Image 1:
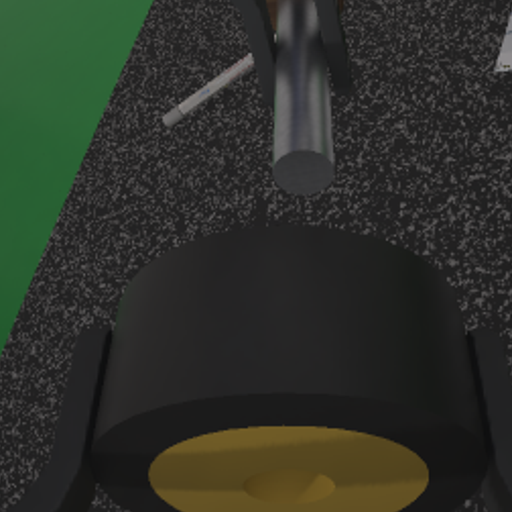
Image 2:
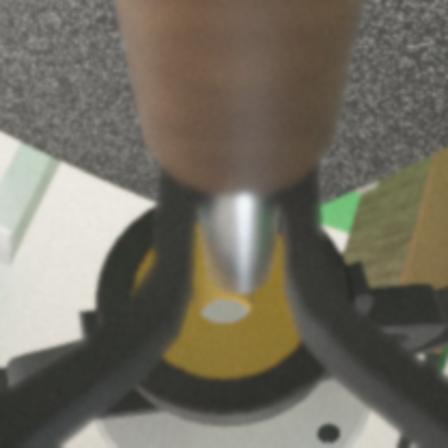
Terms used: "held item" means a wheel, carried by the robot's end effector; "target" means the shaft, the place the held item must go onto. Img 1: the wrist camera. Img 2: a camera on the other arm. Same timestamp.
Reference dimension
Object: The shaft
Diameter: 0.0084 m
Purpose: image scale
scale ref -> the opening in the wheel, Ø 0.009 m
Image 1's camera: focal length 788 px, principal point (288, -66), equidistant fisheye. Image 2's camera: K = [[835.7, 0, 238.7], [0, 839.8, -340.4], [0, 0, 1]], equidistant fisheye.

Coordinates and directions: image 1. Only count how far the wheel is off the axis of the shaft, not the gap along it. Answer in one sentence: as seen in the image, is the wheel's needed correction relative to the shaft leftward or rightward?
Its needed correction is rightward.
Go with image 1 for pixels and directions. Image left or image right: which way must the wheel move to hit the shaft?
Image right
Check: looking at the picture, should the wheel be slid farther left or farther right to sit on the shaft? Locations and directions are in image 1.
Farther right
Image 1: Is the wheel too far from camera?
Yes
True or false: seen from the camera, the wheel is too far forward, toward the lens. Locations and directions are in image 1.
False
